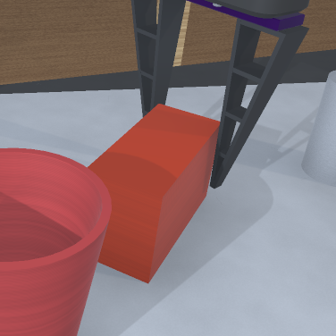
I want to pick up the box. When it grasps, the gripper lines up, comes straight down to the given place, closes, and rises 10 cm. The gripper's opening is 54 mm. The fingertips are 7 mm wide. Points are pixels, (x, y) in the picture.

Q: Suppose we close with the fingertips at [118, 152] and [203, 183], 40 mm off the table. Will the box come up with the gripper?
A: Yes
